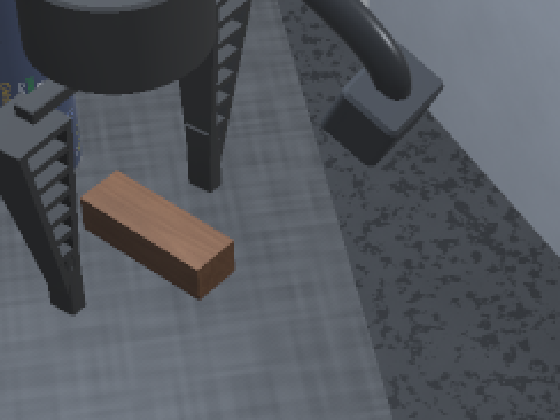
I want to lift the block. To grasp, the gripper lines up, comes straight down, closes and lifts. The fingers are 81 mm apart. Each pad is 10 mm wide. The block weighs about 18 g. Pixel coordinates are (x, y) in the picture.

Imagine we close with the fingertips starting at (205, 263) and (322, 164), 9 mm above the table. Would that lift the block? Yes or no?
No
